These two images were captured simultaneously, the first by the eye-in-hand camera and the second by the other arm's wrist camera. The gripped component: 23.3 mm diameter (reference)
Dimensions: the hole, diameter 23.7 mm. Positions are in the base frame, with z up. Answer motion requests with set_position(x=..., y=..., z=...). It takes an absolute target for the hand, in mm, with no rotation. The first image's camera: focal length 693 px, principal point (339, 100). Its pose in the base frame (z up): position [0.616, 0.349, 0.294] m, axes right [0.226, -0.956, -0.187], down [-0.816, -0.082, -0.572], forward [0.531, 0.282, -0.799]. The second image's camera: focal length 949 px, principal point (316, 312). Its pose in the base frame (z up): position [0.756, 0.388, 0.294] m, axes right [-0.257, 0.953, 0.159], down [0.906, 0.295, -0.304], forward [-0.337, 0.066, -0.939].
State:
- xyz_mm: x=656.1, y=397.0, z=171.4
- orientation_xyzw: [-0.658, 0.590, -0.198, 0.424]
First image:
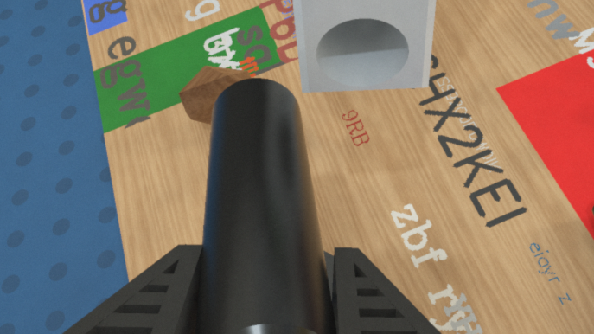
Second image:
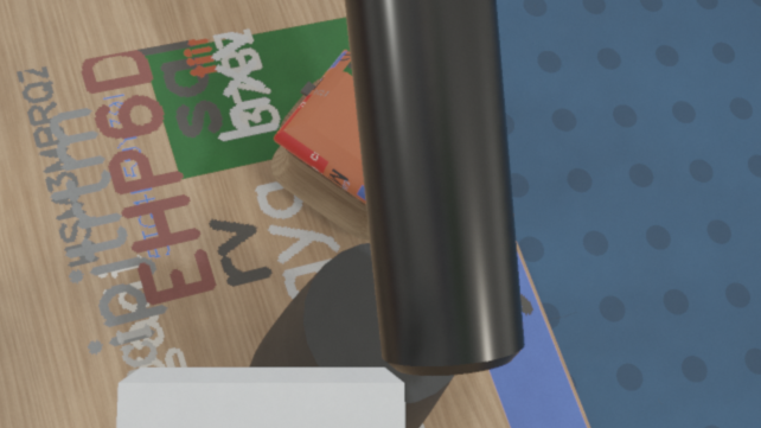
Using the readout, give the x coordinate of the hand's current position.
656.1 mm
